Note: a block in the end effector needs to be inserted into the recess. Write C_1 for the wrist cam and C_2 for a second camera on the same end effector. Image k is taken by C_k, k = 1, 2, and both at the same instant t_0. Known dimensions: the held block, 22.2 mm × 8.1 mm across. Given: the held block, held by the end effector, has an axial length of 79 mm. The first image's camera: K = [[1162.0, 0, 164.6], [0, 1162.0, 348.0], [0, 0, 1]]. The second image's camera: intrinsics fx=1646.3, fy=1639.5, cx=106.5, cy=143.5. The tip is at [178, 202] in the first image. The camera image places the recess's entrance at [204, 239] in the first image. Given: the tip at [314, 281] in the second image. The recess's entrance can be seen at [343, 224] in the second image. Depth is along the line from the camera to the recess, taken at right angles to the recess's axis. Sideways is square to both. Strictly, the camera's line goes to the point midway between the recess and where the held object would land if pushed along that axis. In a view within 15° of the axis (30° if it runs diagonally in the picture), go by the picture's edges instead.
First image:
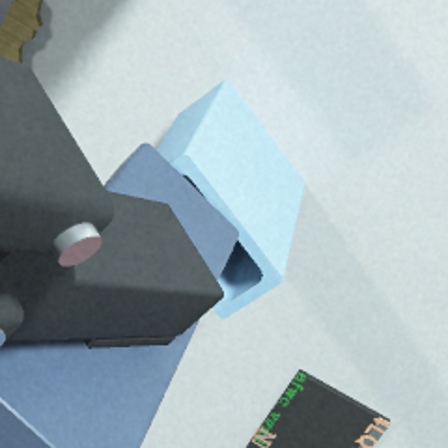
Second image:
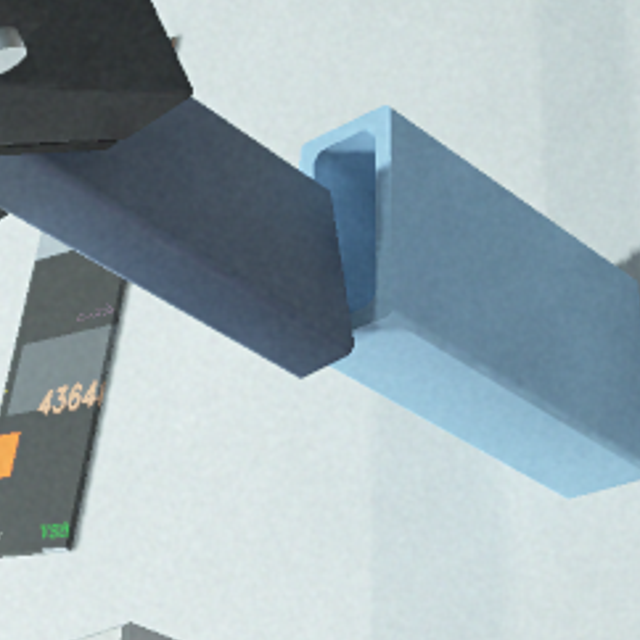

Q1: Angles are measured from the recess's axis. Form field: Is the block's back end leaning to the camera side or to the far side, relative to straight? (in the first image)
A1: The back end leans 2° to the far side.
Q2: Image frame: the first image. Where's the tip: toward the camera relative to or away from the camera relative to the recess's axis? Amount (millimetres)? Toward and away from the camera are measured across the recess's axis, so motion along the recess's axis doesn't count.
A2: Toward, 5 mm
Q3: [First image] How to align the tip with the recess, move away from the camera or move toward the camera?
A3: Away
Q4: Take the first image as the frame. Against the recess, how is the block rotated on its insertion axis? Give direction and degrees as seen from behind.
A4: Anticlockwise 9°
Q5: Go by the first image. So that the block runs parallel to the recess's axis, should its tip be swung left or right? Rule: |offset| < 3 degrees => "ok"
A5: ok
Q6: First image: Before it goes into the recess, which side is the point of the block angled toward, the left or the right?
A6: It's angled toward the right.
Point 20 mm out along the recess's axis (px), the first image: [185, 285]
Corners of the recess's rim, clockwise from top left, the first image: [141, 200], [183, 169], [267, 277], [224, 305]
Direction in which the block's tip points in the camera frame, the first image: [0.23, -0.46, 0.86]
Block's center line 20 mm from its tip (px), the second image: [192, 205]
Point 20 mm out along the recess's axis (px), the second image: [220, 147]
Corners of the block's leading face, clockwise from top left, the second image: [275, 217], [330, 185], [357, 353], [296, 383]
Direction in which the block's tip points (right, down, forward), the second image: [0.70, 0.44, 0.57]
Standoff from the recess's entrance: 3 mm
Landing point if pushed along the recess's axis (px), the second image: [332, 292]
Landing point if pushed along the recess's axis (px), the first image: [181, 196]
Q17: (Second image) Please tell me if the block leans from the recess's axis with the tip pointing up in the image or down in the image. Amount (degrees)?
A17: Down, 1 degree
